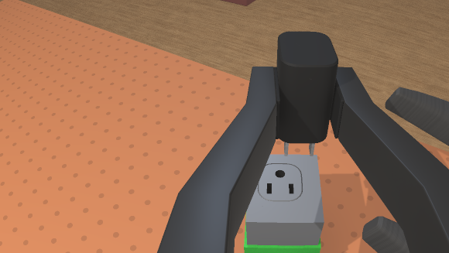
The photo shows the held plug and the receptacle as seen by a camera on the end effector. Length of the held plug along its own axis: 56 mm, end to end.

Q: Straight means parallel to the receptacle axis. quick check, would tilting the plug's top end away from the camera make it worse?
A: yes
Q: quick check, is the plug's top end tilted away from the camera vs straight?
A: yes
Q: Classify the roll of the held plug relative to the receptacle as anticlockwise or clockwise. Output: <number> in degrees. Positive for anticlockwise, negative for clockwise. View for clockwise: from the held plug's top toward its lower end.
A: 2
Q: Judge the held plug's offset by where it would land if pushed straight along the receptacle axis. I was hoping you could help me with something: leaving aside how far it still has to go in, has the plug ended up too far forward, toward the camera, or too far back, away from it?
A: forward
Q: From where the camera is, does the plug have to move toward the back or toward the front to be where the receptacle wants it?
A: back
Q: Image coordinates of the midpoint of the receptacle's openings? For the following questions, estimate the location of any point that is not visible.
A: (280, 181)
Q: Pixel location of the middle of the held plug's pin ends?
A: (297, 145)
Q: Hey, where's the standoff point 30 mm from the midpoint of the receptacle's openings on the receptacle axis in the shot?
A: (282, 146)
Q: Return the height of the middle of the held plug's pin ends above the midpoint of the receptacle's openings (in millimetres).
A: 34.5
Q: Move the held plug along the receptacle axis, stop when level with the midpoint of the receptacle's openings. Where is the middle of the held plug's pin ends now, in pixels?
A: (292, 186)
